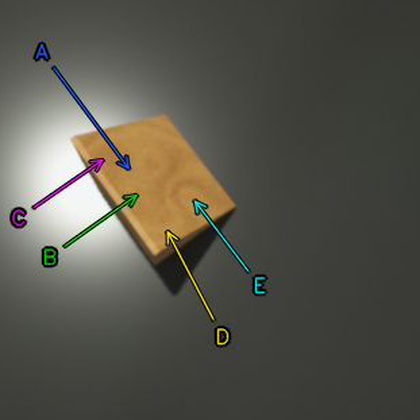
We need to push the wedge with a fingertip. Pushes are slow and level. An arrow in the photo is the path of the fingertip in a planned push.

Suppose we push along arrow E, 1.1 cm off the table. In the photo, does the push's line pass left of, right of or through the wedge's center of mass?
Right of it

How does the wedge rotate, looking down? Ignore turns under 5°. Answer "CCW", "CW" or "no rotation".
CCW
